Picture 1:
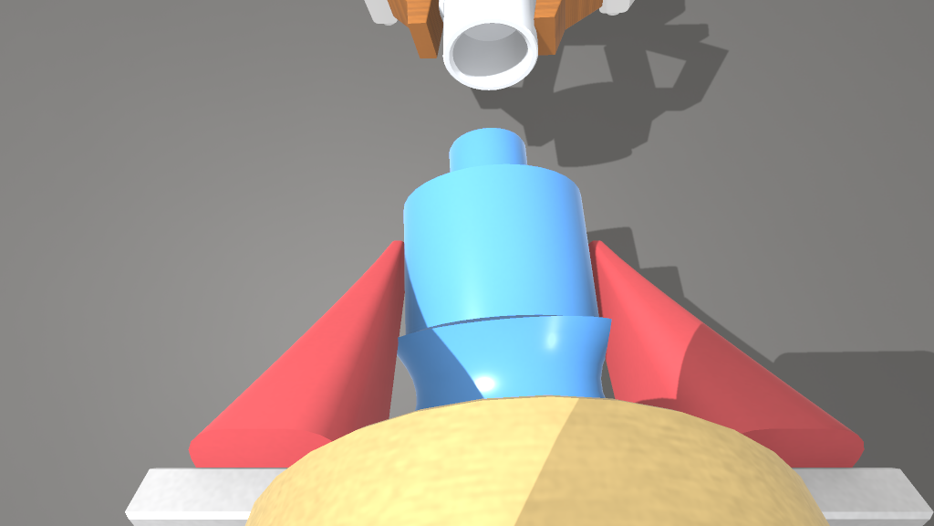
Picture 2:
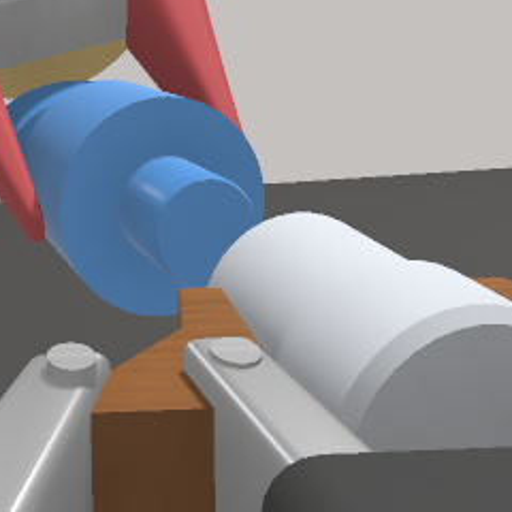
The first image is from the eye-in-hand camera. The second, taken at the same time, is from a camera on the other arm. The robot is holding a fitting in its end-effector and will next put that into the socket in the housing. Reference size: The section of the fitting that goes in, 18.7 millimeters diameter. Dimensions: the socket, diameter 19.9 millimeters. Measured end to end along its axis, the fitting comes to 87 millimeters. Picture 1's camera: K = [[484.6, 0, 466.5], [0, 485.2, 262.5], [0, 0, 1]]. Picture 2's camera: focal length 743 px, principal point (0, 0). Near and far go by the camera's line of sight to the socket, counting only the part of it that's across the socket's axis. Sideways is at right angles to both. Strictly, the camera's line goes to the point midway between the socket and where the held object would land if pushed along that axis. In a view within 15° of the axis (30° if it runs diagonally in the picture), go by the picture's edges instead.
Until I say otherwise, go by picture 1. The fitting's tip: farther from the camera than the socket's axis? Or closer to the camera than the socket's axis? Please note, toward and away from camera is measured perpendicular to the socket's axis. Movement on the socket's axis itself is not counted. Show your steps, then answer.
Picture 1: leading end at (487, 149), socket at (490, 57)
Picture 2: leading end at (207, 233), socket at (293, 308)
Let g be the gap along the axis, d the offset away from picture 1's camera, and s the offset to the right in picture 1
s ≈ -1.4 mm
In picture 1 it looks 20.6 mm out along the axis: 0.71 g + 0.71 d = 20.6
In picture 2 it looks 16.3 mm out along the axis: 0.63 g - 0.59 d + 0.5 s = 16.3
Solving: g = 28.0 mm, d = 1.0 mm
Final answer: farther
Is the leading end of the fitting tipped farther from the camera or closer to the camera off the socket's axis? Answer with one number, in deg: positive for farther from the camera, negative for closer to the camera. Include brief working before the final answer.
If it were straight, the fitting would be seen about 55° from end-on
It's seen about 58° from end-on
Its tail end leans 58 - 55 = 3° farther from the camera, so its leading end points closer to the camera
Final answer: -3
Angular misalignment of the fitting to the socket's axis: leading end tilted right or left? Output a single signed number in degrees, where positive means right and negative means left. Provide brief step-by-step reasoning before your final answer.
Leading end at (487, 149)
50 mm back along its center line: (503, 354)
If it were straight, that would be at (490, 352)
The difference has a component of 12.6 px right
At about 4.81 px/mm, that's 12.6 / 4.81 = 2.6 mm
Its tail end leans asin(2.6 / 50) = 3° that way, so its leading end points left
Final answer: -3
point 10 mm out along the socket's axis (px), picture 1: (491, 87)
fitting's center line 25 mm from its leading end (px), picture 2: (147, 194)
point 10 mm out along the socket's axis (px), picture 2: (254, 274)
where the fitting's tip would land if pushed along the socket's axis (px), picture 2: (304, 314)
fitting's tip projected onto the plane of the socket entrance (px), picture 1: (485, 61)
